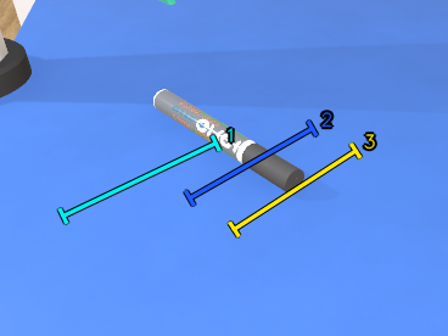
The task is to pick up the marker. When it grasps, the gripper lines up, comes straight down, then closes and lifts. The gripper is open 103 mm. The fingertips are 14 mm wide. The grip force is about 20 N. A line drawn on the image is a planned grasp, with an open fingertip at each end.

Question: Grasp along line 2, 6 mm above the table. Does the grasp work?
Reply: Yes.
